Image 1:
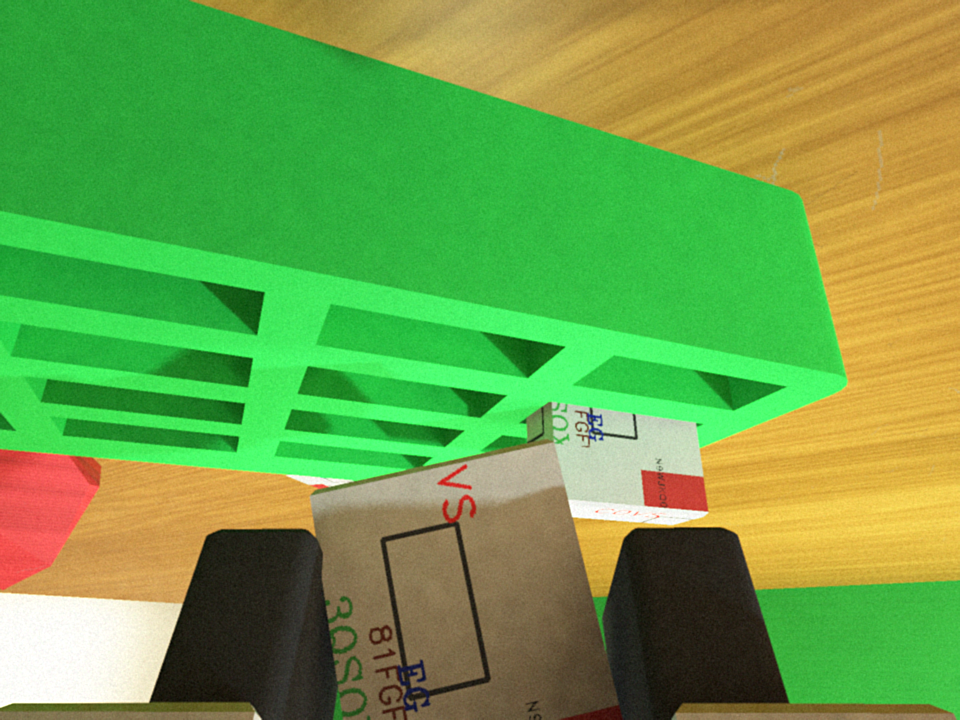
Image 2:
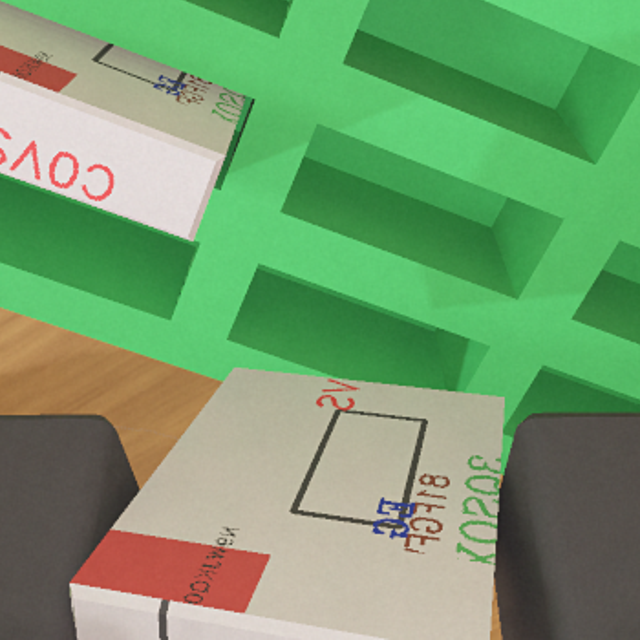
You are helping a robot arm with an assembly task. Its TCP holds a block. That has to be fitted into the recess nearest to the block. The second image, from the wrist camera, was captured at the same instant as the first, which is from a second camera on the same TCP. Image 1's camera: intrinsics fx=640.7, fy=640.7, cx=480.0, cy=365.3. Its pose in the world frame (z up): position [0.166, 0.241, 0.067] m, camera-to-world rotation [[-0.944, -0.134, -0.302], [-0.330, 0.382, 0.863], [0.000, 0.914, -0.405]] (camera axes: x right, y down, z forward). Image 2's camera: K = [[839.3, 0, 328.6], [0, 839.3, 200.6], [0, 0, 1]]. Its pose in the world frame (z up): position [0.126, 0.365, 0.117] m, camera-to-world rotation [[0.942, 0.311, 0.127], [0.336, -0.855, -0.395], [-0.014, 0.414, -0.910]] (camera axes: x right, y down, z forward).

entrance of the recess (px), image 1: [441, 345]
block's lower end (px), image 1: [435, 467]
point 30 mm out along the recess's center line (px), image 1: [434, 597]
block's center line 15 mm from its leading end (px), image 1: [461, 598]
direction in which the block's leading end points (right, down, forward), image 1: [-0.21, -0.95, 0.24]
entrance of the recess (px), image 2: [358, 343]
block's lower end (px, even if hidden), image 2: [365, 420]
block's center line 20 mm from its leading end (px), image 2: [319, 543]
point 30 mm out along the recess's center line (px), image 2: [364, 537]
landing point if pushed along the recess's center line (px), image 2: [362, 336]
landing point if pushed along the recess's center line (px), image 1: [438, 349]
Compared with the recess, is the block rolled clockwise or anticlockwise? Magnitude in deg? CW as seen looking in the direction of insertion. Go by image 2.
23° anticlockwise
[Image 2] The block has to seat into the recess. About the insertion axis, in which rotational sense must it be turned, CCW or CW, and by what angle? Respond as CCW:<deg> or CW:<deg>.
CW:23
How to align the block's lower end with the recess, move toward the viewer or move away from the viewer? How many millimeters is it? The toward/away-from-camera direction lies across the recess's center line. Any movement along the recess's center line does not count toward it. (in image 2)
1 mm away
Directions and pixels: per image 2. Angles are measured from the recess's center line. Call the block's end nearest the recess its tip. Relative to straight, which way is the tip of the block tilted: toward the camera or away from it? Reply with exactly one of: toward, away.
away
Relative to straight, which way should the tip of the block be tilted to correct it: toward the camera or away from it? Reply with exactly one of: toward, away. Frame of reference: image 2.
toward
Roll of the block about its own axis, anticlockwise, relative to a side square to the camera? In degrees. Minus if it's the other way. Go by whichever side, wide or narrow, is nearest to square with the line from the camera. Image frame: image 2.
+17
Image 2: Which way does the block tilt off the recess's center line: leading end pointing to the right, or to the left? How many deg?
12° right
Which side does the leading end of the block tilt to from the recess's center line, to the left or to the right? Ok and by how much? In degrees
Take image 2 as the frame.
12° right
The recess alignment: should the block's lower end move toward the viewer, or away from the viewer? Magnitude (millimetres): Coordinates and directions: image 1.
1 mm toward
